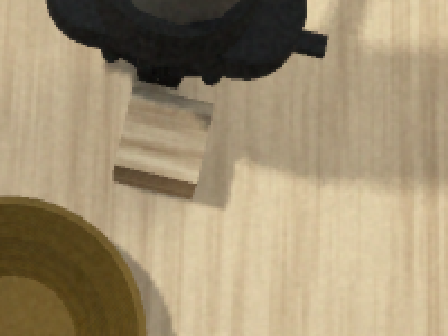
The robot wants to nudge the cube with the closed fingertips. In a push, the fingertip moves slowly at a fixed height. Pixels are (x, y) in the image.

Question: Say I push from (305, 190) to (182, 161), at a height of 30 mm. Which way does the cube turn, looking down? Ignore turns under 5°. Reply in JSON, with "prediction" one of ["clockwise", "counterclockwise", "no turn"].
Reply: {"prediction": "clockwise"}
